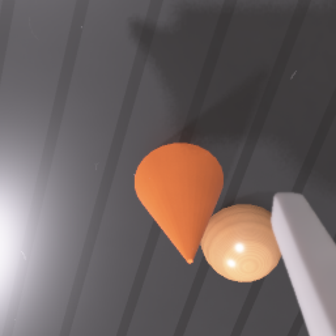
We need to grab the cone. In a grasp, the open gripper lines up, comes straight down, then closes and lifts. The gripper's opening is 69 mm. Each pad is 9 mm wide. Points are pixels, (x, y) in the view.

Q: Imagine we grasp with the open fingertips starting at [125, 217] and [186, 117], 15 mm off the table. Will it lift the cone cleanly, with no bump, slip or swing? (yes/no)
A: no
